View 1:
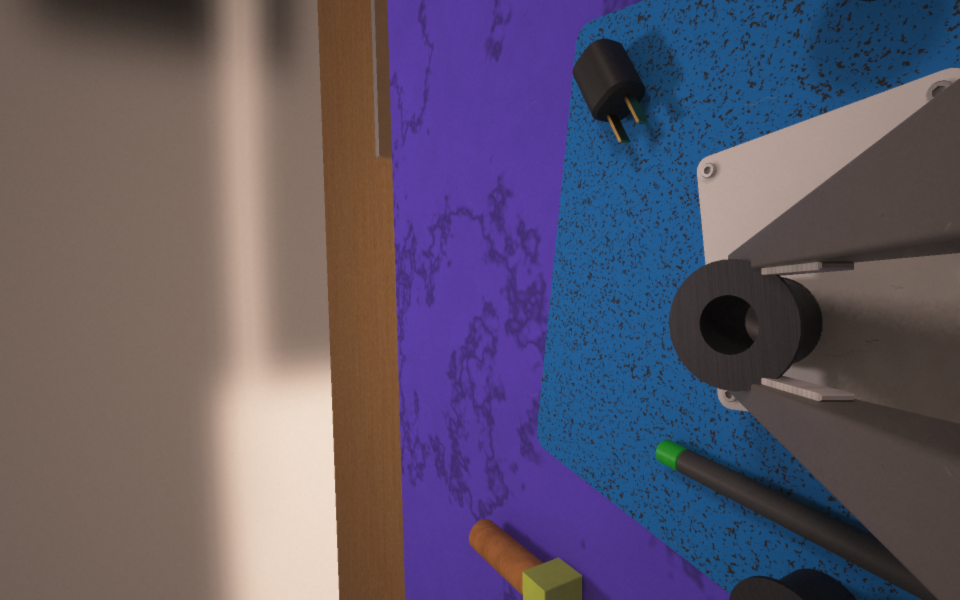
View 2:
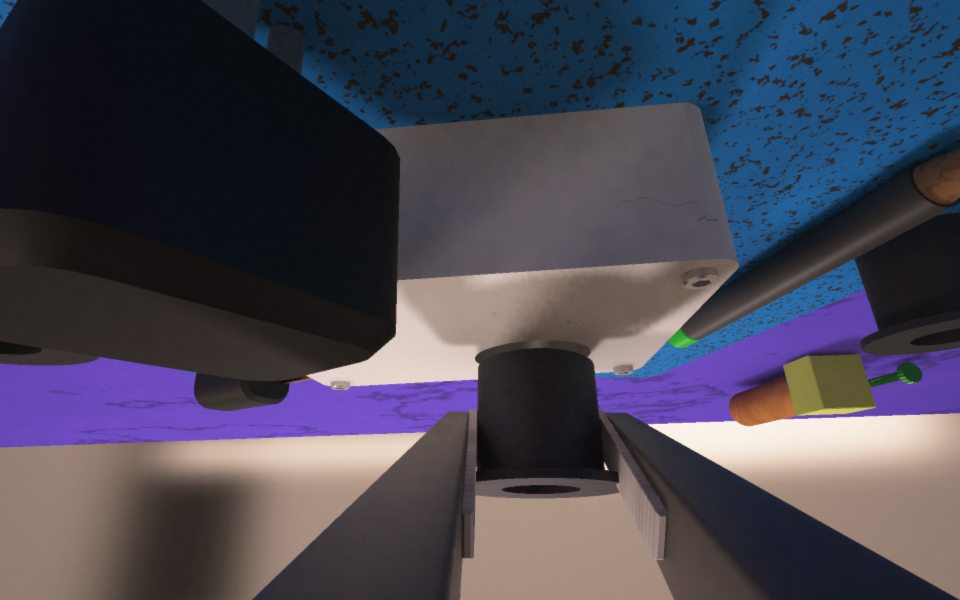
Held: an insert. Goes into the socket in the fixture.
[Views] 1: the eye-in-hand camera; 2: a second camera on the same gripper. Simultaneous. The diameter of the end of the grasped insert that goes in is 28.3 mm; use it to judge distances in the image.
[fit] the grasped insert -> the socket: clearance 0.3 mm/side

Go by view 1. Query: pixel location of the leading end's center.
(772, 322)
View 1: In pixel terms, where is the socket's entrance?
(774, 320)
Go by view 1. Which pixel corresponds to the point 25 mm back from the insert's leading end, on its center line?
(732, 324)
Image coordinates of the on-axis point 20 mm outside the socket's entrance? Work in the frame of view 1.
(737, 324)
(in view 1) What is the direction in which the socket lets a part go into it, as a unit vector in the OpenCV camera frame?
[0.87, -0.04, 0.49]
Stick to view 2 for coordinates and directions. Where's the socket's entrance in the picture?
(532, 356)
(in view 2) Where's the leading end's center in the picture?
(535, 369)
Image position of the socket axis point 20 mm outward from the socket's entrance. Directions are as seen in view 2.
(538, 439)
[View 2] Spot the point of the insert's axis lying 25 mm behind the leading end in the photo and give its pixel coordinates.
(540, 476)
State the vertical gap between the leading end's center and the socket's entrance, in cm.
0.35 cm
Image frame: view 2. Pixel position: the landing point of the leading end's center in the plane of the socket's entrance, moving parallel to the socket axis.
(534, 355)
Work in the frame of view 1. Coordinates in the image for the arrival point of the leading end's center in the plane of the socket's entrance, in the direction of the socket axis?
(778, 321)
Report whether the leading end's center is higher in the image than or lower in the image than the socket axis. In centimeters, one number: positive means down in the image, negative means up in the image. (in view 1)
0.05
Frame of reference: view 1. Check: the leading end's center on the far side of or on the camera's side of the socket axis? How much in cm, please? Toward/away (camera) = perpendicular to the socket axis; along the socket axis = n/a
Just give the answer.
camera's side, 0.12 cm
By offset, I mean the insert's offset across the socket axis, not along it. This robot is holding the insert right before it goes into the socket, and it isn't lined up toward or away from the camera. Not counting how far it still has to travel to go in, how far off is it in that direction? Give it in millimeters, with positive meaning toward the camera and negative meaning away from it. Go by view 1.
+1.2 mm
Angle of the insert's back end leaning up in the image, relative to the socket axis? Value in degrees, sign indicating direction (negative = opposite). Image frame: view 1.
1
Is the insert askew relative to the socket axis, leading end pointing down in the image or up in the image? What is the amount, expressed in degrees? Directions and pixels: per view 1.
down, 1°
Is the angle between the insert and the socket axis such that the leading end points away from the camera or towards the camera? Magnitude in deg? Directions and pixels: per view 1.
away, 6°
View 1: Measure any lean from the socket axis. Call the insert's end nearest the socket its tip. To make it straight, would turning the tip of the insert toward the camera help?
Yes
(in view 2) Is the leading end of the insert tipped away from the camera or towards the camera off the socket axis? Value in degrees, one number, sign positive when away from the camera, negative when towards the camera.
6
